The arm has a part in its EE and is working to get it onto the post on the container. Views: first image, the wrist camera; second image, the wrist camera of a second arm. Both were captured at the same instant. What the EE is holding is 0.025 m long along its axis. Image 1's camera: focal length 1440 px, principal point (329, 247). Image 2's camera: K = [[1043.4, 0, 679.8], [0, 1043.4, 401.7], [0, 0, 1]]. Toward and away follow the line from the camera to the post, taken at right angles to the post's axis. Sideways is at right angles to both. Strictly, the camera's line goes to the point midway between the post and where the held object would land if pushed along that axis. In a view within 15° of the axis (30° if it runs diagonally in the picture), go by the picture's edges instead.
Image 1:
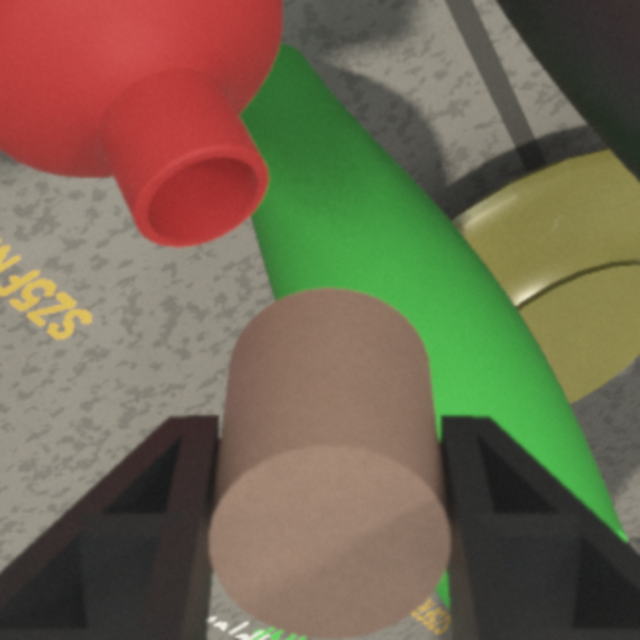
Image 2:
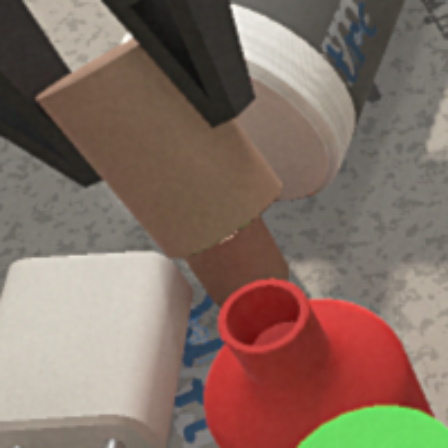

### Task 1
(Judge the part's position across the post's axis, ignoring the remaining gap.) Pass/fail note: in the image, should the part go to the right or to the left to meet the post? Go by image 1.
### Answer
To the left
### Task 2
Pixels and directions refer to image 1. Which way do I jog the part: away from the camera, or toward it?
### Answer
toward
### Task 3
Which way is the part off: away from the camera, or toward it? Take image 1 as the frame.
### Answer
away
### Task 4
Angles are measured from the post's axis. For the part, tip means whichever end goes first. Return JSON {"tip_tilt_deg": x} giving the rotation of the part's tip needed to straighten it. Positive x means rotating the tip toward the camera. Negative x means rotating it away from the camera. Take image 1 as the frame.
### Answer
{"tip_tilt_deg": 32}
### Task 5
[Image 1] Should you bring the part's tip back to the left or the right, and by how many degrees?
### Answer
The left, 15°
